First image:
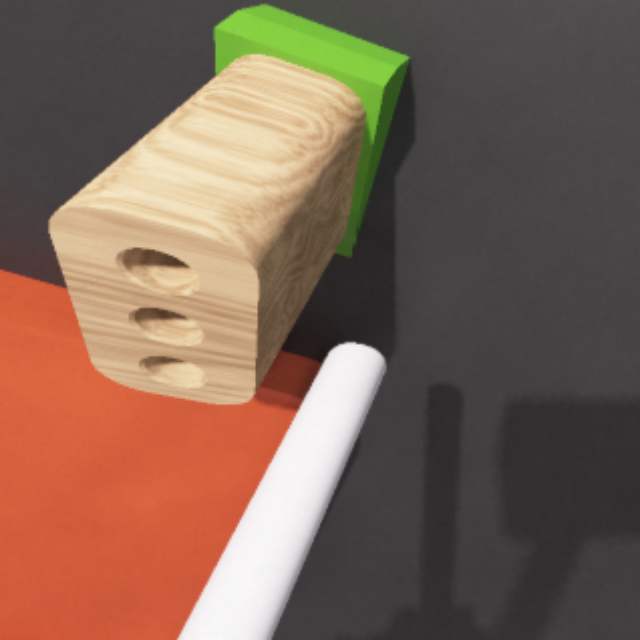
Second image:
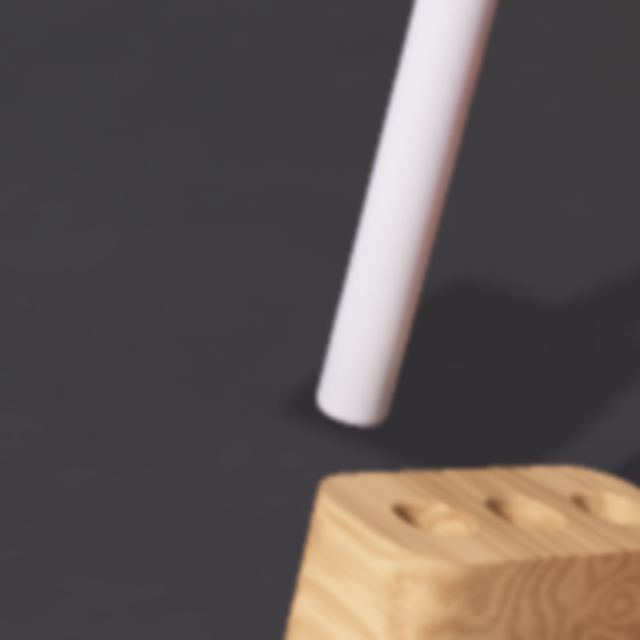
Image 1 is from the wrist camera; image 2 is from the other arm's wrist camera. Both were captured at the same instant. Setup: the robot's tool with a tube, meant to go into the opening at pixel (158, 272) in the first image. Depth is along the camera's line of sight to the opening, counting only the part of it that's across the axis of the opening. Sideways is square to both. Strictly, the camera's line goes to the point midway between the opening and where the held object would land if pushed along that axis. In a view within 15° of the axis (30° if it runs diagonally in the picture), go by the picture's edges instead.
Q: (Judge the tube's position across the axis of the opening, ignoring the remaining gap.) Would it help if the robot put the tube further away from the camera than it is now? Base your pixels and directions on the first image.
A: No
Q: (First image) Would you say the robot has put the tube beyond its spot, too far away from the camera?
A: Yes
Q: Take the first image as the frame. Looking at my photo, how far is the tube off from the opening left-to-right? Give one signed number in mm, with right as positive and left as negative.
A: +35.2 mm
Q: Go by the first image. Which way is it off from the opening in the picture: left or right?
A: Right
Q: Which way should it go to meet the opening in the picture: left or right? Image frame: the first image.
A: Left
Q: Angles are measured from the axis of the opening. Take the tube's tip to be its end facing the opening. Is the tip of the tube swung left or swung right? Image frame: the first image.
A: It's swung right.
